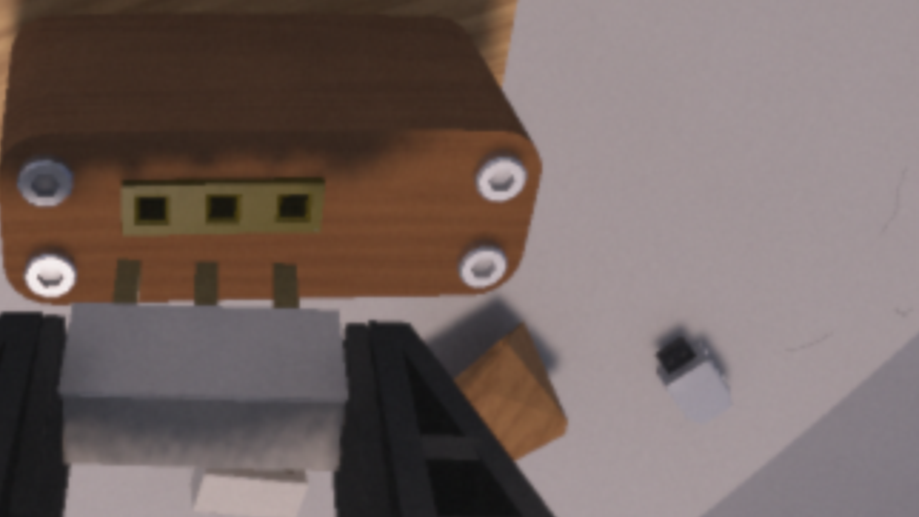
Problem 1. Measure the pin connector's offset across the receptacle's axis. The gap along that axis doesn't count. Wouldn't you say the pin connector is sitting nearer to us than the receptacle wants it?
Yes
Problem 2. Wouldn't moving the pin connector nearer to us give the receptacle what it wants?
No
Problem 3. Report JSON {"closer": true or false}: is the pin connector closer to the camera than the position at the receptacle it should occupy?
{"closer": true}
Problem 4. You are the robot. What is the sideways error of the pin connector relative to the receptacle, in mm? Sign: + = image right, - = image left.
-2.8 mm
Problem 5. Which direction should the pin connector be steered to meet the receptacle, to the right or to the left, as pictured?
It should be steered to the right.
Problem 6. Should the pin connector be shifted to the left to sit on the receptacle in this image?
No
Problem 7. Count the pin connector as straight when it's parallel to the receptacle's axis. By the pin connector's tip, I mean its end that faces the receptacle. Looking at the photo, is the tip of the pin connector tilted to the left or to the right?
To the right.
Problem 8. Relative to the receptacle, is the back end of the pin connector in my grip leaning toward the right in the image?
No
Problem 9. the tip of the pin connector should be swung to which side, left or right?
left
